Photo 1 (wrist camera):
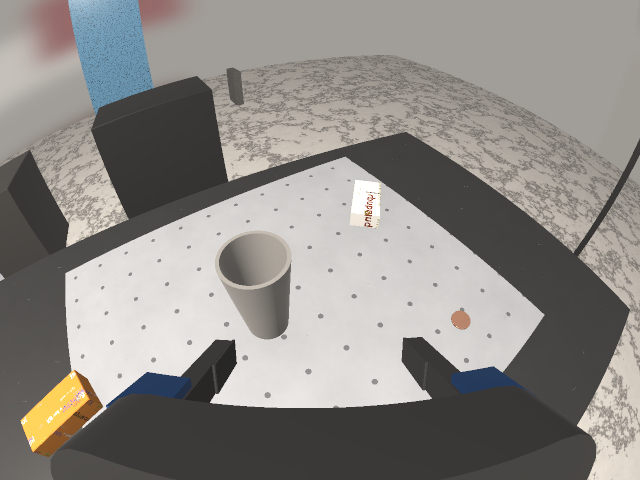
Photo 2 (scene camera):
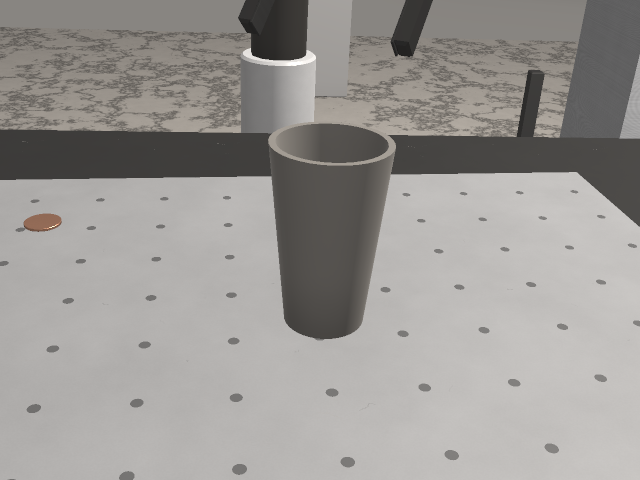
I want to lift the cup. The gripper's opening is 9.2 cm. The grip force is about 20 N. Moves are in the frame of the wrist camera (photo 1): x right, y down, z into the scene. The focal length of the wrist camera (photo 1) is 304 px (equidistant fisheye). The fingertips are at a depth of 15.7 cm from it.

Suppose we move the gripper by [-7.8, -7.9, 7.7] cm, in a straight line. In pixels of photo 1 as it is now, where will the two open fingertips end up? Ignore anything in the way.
[171, 219] and [278, 217]

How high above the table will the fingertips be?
13.0 cm

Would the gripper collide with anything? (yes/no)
no
